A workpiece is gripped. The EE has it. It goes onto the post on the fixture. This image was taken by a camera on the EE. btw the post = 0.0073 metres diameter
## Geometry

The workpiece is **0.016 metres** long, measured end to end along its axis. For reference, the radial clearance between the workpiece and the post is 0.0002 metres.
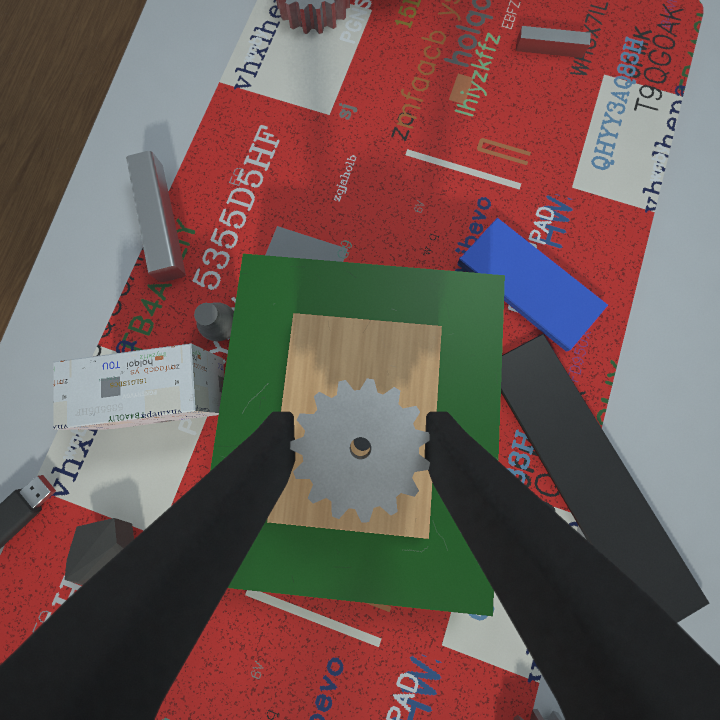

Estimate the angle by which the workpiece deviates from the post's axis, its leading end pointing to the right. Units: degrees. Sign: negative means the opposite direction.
-1
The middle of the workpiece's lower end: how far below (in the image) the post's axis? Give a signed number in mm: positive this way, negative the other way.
2
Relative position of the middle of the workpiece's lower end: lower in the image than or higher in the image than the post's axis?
lower
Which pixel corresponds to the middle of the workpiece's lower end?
(360, 445)
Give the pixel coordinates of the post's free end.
(362, 441)
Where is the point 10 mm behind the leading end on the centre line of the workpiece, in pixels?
(360, 447)
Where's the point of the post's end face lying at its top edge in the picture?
(362, 432)
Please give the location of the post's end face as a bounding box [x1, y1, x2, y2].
[353, 432, 371, 450]
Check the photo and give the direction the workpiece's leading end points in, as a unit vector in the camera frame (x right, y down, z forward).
[0.00, 0.16, 0.99]
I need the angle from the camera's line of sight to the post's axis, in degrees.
2 degrees
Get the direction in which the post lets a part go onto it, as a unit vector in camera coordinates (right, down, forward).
[0.01, 0.16, 0.99]
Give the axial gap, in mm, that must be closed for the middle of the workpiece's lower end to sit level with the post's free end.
Can't tell exactly from nearly end-on: about 0 to 9 mm. A side view would help.
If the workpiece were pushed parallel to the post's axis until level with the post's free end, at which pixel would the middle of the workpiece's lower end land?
(360, 445)
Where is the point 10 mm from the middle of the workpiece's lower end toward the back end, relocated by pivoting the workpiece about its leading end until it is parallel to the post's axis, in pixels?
(360, 447)
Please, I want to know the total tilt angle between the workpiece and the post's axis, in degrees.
1 degree
